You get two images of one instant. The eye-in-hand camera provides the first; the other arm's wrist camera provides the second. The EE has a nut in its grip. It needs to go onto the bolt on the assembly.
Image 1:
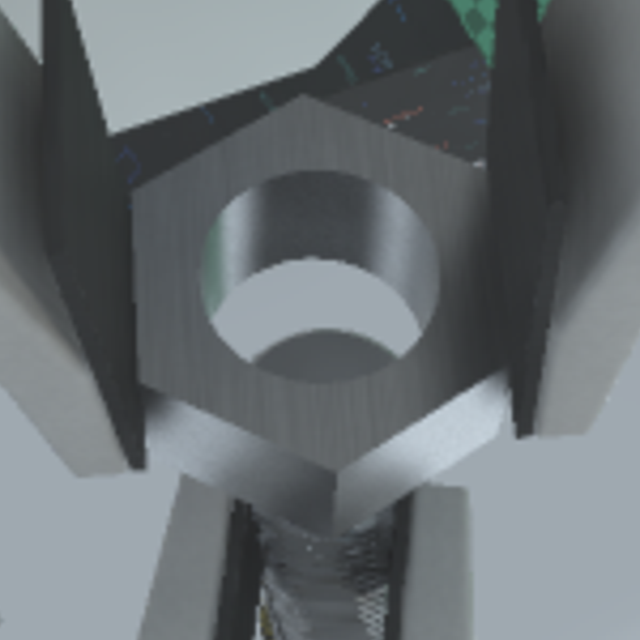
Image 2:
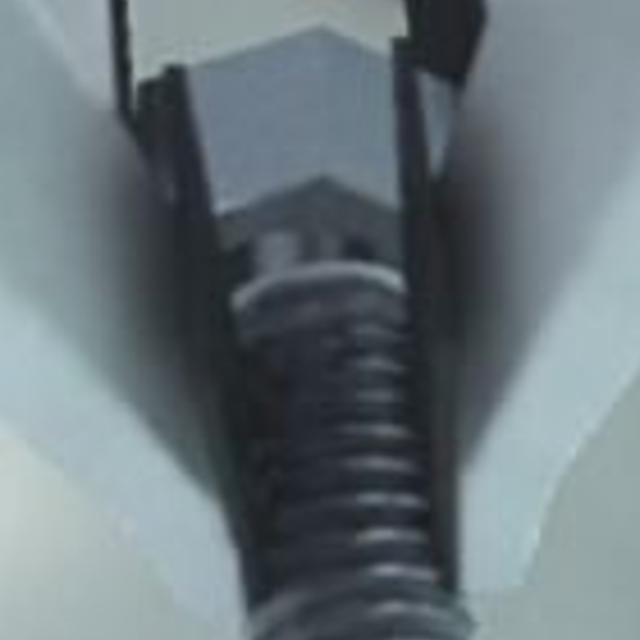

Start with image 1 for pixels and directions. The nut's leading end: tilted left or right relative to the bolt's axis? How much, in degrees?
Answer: left, 4.1°
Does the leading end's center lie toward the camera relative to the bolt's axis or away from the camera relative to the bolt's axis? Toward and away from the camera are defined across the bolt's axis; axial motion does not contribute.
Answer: away
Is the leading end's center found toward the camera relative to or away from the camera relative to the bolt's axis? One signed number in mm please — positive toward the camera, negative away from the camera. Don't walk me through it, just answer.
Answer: -3.6
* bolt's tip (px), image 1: (325, 418)
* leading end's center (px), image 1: (314, 356)
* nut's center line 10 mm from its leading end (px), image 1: (317, 296)
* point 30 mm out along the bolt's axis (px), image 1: (306, 249)
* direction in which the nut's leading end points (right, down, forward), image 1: [0.01, 0.49, 0.87]
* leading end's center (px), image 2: (302, 294)
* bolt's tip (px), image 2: (319, 314)
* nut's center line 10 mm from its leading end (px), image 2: (298, 186)
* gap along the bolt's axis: 3.8 mm
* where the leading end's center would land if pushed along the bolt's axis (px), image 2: (308, 339)
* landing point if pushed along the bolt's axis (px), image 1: (316, 375)
